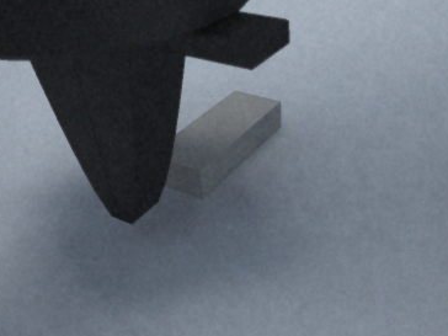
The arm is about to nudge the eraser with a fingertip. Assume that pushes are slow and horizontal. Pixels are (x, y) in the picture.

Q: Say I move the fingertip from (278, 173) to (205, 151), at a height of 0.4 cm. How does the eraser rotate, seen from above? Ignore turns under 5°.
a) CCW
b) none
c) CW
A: c
